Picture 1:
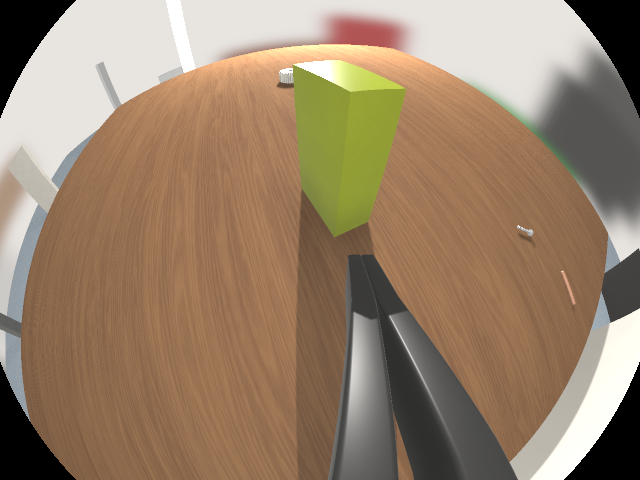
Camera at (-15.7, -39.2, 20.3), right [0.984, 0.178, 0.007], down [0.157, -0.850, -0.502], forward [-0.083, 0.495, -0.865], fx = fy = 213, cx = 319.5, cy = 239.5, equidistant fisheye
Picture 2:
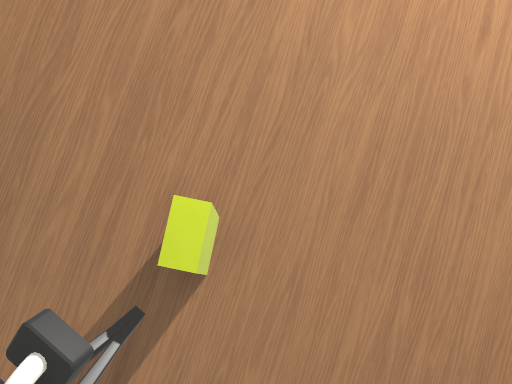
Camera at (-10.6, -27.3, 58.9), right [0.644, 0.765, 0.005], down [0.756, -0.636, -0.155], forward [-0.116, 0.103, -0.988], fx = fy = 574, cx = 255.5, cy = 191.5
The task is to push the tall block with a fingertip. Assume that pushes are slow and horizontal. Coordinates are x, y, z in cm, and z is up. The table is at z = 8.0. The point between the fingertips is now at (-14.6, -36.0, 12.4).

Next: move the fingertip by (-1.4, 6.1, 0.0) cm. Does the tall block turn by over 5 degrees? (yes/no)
no

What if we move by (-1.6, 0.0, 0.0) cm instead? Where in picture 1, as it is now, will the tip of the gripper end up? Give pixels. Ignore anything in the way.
(319, 268)

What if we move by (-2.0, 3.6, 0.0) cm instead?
(324, 200)

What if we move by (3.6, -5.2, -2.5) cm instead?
(406, 397)

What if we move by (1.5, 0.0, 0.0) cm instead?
(394, 279)

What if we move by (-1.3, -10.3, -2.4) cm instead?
(286, 475)

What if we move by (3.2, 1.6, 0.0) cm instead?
(429, 251)

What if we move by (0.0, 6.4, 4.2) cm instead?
(381, 102)

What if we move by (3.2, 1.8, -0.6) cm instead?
(423, 252)
